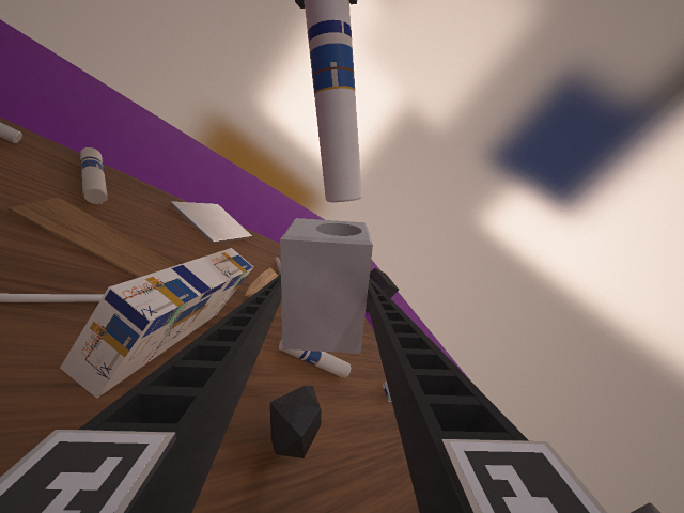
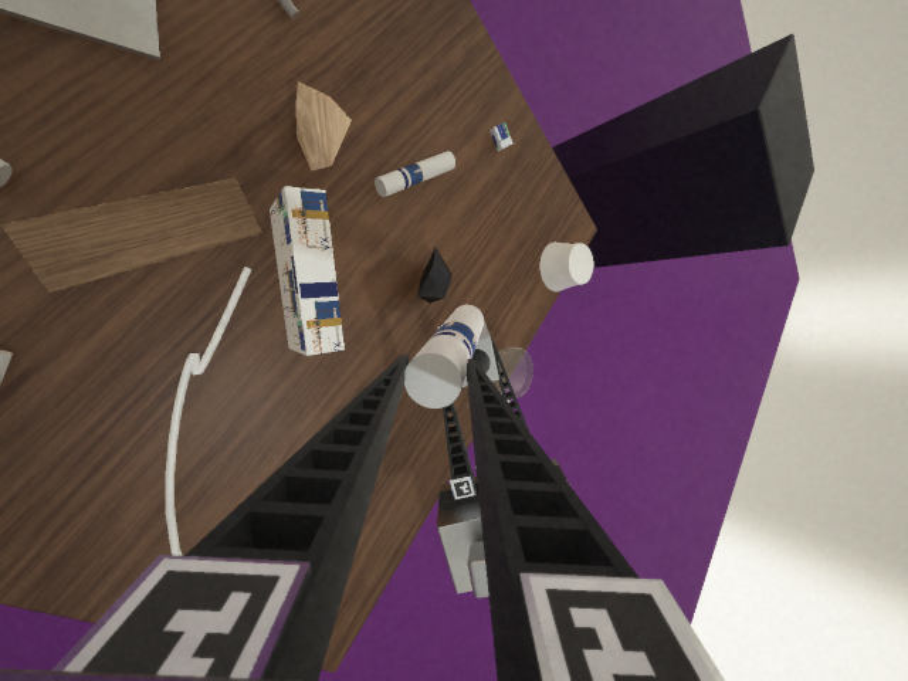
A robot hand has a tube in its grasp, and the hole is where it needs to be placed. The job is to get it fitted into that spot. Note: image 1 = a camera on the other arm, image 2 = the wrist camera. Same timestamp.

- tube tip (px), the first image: (344, 199)
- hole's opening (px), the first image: (339, 229)
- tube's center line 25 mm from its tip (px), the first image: (339, 153)
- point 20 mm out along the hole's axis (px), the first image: (341, 185)
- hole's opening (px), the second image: (474, 363)
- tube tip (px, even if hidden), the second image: (467, 320)
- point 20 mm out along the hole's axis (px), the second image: (476, 374)
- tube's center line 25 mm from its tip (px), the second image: (462, 329)
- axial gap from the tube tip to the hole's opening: 8.2 mm
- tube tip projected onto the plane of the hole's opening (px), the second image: (467, 317)
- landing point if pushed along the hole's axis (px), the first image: (343, 214)
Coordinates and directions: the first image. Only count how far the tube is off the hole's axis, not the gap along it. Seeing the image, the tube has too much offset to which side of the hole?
The right
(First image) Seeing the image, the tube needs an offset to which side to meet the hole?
The left
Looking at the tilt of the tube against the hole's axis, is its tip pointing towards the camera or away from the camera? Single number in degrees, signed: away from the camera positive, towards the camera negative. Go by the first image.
-3
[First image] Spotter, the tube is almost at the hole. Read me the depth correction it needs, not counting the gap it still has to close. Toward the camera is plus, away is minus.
+32.5 mm
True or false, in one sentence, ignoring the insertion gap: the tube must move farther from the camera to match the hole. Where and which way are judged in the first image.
False, it must not move farther from the camera.
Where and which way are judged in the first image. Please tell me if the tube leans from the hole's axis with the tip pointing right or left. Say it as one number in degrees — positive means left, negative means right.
-9
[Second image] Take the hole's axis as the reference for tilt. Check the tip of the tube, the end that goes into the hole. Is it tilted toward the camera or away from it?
Away from it
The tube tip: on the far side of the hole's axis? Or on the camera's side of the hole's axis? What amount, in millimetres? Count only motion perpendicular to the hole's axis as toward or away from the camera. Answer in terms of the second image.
32.6 mm to the camera's side
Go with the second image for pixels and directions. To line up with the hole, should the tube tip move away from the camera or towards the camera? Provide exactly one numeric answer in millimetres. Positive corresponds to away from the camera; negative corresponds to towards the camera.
32.6
